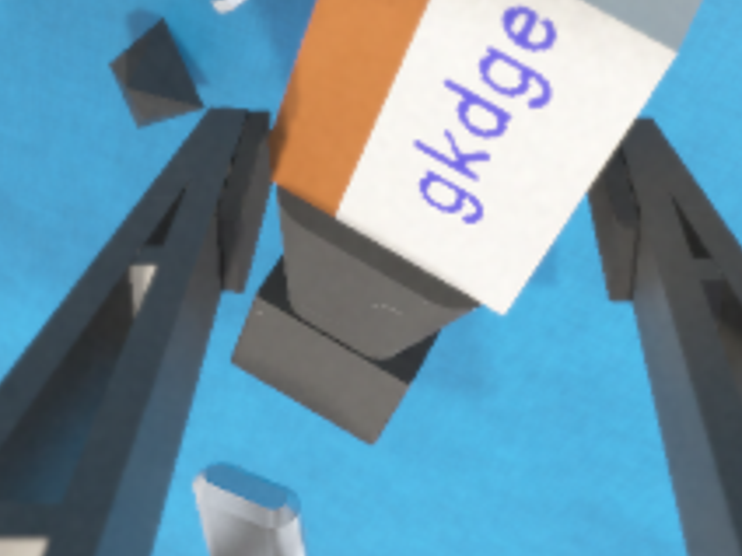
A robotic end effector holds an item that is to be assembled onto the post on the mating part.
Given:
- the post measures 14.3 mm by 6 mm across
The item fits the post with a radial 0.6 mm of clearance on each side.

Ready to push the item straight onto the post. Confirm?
Not yet. Swing the item's tail end 17° left and 16° away from the camera, pivoting on its leading end. Turn it 4° clockwise, as seen from its tail end. Shift the item 10.8 mm left. Then guide it straight on.
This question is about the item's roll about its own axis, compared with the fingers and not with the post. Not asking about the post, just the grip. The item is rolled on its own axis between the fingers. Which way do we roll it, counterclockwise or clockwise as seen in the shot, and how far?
Counterclockwise, 23°
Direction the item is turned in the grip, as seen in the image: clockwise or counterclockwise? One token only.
clockwise
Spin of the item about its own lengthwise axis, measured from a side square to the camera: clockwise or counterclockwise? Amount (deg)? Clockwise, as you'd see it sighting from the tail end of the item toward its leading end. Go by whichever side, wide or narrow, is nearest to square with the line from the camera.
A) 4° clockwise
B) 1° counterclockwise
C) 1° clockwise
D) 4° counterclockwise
A
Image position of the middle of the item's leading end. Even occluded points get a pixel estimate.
[320, 371]
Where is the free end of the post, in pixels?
[244, 486]
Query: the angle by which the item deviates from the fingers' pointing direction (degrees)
68
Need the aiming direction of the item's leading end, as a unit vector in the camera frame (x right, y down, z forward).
[-0.30, 0.63, 0.72]
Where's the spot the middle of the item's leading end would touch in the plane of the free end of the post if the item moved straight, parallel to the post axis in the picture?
[333, 465]
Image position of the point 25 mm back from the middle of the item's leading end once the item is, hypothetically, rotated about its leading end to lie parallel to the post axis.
[298, 203]
